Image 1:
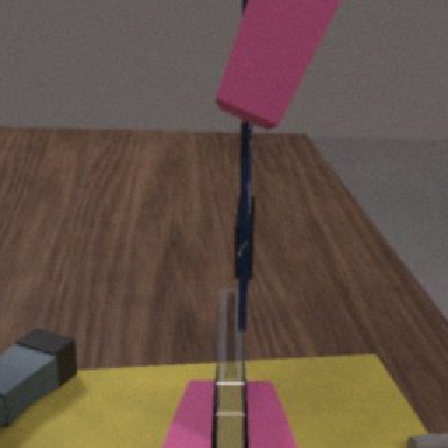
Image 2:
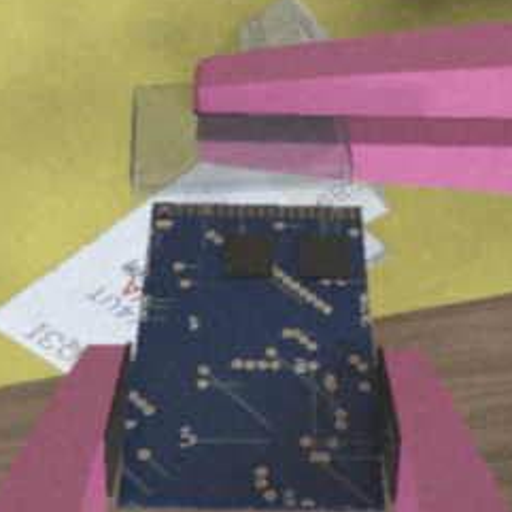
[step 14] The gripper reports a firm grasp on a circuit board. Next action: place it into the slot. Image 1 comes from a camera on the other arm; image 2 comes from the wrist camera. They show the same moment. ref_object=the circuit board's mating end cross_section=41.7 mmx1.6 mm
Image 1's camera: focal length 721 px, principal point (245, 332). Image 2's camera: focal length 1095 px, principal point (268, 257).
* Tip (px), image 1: (244, 293)
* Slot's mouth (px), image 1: (230, 330)
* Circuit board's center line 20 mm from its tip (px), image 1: (246, 205)
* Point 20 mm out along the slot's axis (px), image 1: (231, 250)
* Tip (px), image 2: (257, 206)
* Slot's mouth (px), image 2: (242, 182)
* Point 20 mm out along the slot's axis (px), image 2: (246, 250)
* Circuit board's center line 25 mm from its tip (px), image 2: (255, 298)
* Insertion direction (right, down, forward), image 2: [-0.06, -0.71, 0.70]
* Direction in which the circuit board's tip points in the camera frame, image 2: [0.01, -0.71, 0.70]
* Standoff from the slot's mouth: 11 mm
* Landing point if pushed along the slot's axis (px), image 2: (254, 170)
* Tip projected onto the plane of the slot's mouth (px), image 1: (244, 335)

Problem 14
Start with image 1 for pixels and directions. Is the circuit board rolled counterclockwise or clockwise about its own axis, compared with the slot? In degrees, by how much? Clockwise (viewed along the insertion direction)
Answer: 2° clockwise

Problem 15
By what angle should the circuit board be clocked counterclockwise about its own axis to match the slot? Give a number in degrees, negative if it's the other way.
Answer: 2

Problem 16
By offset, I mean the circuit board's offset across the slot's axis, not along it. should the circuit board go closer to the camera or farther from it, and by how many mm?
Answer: farther from the camera, 3 mm

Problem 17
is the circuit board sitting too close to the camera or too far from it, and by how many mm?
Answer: too close to the camera, 3 mm

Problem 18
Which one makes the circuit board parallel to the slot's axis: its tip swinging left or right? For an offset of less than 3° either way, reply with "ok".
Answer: ok

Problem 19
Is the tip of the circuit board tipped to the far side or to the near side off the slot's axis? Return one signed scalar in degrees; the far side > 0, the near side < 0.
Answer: -4

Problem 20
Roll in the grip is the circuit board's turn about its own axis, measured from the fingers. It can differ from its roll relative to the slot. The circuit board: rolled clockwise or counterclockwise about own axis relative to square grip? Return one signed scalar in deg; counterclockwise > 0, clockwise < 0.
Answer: 0

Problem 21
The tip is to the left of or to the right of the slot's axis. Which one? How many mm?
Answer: 3 mm right

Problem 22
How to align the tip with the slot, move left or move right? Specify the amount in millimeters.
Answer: 3 mm left
